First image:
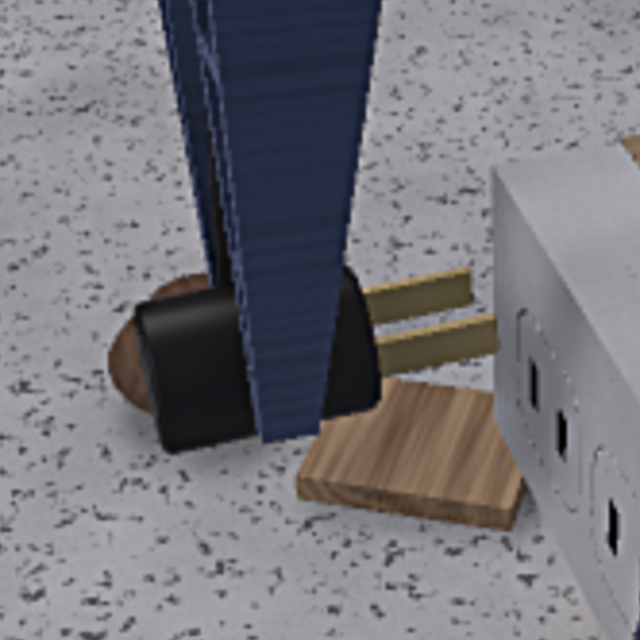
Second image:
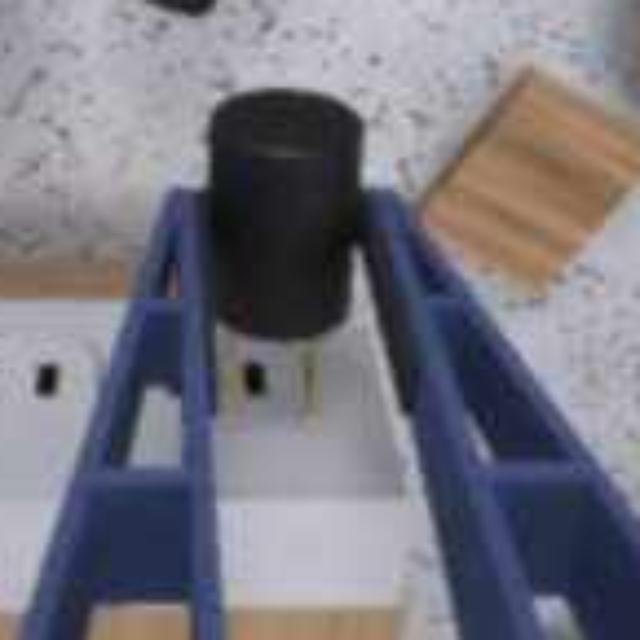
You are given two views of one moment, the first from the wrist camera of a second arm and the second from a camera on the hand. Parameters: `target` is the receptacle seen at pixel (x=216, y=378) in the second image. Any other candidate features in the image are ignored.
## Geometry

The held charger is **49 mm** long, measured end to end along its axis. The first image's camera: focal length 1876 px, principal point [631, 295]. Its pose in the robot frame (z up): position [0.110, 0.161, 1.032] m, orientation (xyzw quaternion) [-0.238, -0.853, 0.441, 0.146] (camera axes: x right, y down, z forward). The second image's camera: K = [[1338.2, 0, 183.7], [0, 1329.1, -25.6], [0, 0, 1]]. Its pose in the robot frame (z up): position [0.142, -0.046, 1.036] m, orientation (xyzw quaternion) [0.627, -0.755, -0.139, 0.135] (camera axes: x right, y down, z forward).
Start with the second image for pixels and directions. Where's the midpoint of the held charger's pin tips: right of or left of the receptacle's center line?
right
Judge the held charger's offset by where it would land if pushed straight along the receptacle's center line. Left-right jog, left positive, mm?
8.9 mm
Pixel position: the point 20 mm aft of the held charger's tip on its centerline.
[277, 294]
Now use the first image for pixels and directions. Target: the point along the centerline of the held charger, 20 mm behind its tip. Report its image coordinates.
[352, 336]
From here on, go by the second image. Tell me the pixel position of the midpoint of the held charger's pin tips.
[271, 404]
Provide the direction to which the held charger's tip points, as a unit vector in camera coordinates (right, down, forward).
[-0.02, 0.94, 0.34]
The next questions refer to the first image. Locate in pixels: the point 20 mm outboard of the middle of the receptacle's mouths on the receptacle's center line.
[419, 436]
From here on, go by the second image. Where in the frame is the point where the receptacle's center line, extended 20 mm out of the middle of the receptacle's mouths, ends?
[219, 278]
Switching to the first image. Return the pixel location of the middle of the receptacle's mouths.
[547, 410]
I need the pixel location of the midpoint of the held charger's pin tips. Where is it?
[484, 308]
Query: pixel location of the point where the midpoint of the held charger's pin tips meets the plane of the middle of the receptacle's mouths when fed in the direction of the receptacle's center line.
[533, 299]
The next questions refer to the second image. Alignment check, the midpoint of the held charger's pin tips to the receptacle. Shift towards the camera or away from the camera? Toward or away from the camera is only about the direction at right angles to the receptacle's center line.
away
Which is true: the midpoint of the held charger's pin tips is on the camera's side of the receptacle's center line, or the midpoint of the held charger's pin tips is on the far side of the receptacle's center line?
camera's side
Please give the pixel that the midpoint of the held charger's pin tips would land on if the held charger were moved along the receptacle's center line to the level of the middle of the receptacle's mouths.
[269, 443]
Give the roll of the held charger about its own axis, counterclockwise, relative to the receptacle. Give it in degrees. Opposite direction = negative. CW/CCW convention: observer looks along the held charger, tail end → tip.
0
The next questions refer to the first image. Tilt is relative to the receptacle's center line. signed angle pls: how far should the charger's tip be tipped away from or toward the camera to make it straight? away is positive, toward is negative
+2°
